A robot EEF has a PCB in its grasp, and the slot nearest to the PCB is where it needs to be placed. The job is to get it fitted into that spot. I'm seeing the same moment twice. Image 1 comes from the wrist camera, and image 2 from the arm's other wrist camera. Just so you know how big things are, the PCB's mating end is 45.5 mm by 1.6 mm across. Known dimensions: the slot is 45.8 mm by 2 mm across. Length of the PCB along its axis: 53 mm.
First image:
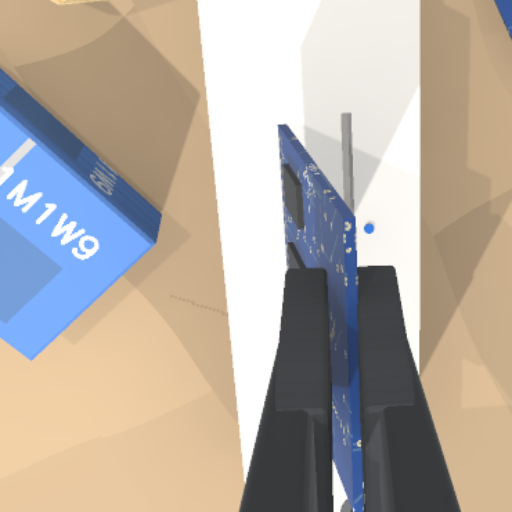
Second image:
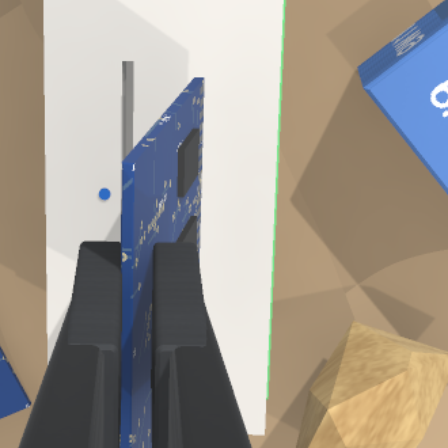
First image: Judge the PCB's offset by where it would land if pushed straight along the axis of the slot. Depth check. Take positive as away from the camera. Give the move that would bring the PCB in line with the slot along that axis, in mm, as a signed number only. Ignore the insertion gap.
+3.0

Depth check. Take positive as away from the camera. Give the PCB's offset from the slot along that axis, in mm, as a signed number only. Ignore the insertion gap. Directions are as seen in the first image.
-3.0

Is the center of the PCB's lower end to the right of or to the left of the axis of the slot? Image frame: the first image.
Left

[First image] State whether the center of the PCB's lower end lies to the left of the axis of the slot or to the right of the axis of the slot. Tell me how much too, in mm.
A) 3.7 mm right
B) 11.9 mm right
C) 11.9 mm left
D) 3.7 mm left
C

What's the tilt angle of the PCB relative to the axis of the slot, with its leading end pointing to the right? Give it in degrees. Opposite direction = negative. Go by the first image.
-6

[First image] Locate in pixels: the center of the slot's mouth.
[349, 229]

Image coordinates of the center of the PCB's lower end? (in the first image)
[289, 245]

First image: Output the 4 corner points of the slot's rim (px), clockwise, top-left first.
[340, 113], [351, 112], [358, 333], [348, 334]

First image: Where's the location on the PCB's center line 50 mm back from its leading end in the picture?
[349, 367]

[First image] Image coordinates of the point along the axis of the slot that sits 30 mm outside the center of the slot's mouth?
[371, 289]

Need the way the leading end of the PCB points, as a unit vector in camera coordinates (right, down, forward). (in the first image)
[-0.27, -0.41, 0.87]

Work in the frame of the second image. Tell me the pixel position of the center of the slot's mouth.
[126, 194]

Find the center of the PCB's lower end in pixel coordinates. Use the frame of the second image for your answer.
[196, 214]

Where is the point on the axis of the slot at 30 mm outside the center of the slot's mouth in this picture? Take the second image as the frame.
[104, 251]

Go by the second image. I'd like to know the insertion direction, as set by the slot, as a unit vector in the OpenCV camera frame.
[0.10, -0.30, 0.95]

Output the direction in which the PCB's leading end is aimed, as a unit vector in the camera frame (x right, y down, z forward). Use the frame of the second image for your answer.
[0.21, -0.30, 0.93]

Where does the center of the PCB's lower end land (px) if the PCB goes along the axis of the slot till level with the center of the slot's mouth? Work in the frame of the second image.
[199, 200]

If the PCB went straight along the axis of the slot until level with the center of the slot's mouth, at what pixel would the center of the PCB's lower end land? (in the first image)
[287, 231]
